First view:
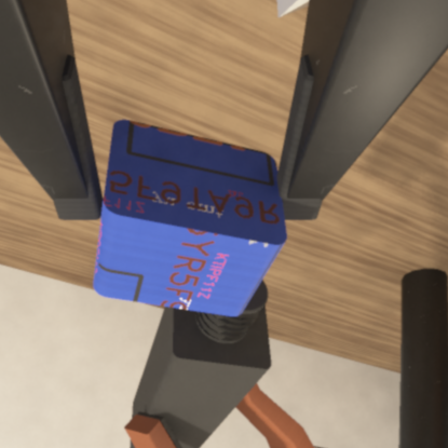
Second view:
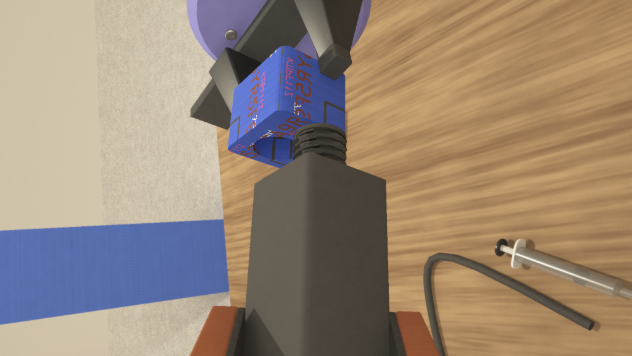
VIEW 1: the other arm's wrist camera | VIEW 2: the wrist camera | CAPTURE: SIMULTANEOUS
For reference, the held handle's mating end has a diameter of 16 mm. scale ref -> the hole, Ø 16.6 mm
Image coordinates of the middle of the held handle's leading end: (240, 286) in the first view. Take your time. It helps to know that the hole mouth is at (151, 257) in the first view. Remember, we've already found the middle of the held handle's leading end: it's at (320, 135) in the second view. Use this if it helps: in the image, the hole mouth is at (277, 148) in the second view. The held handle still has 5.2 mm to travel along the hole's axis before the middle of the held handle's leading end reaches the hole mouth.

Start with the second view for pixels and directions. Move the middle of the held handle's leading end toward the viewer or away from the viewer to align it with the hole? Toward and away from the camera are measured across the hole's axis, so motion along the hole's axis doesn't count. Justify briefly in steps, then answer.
The second view: tip at (320, 135), hole at (277, 148)
The first view: tip at (240, 286), hole at (151, 257)
Let g be the gap along the axis, d the offset away from the second view's camera, and s the offset to the right in the second view
s ≈ 13.3 mm
In the second view it looks -4.8 mm out along the axis: 0.89 g + 0.46 d - 0.02 s = -4.8
In the first view it looks 23.3 mm across the axis (right is positive): -0.91 d + 0.42 s = 23.3
Solving: g = 5.0 mm, d = -19.5 mm
=> Away

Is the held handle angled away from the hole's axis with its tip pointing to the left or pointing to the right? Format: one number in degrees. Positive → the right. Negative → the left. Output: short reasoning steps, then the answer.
Tip at (320, 135)
50 mm back along its center line: (316, 307)
If it were straight, that would be at (316, 307)
The difference has a component of 0.6 px to the left
At about 3.93 px/mm, that's 0.6 / 3.93 = 0.2 mm
Its back end leans asin(0.2 / 50) = 0° that way
=> 0

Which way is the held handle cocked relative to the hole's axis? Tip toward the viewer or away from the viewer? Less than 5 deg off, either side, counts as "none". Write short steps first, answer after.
If it were straight, the held handle would be seen about 61° from end-on
It's seen about 60° from end-on
Its back end leans 61 - 60 = 1° toward the viewer, so its tip points away from the viewer
=> none
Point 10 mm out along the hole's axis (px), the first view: (144, 283)
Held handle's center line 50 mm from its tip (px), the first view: (190, 376)
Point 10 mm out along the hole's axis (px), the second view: (275, 175)
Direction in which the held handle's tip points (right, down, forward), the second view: [0.03, -0.91, 0.42]
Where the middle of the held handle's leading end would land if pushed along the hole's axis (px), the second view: (320, 120)
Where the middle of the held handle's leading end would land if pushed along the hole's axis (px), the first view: (247, 273)
